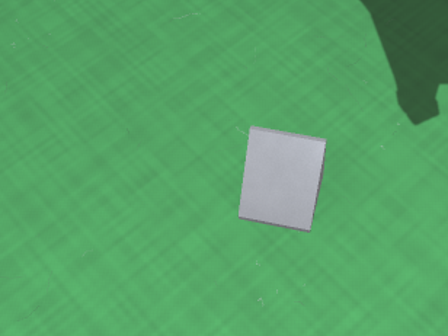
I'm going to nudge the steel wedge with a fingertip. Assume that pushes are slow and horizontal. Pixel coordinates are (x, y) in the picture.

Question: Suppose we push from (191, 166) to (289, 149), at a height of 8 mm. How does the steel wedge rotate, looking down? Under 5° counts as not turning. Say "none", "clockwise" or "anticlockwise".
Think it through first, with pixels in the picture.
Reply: In the picture, it goes mostly right.
The center of mass is at (283, 176).
The push's line passes above the center of mass.
Pushing right, above the center of mass, turns it clockwise.
Answer: clockwise
